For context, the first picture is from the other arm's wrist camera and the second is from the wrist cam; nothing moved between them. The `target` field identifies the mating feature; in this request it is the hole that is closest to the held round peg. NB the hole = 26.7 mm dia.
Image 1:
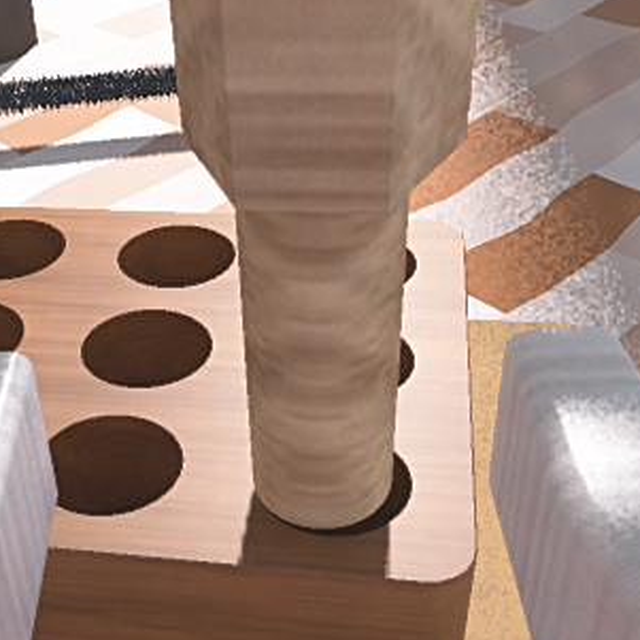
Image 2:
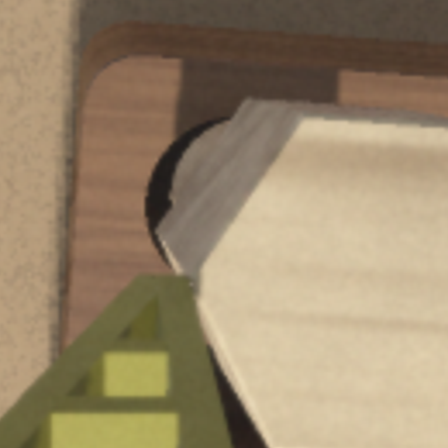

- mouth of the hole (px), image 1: (332, 480)
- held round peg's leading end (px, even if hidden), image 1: (321, 481)
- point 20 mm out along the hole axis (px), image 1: (336, 388)
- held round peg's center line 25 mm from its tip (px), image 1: (321, 374)
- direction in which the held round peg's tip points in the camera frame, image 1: [0.10, 0.72, 0.69]
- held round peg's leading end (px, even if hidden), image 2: (248, 195)
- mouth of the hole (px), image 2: (235, 206)
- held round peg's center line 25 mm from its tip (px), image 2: (269, 210)
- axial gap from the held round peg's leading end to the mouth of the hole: 1.1 mm
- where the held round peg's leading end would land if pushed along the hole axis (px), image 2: (248, 194)
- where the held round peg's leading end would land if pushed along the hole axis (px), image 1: (321, 486)
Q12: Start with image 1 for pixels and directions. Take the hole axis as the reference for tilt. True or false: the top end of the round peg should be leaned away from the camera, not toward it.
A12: True
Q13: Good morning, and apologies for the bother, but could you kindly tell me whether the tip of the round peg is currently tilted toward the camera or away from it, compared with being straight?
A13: Away
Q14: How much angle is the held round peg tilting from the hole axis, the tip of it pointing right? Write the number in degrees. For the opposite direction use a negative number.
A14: 1
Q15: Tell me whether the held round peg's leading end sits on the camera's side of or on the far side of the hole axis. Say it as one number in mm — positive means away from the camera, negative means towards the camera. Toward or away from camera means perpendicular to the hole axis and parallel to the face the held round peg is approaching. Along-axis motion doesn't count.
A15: -1.8
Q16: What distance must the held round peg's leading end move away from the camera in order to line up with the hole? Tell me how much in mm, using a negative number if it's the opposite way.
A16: 1.8
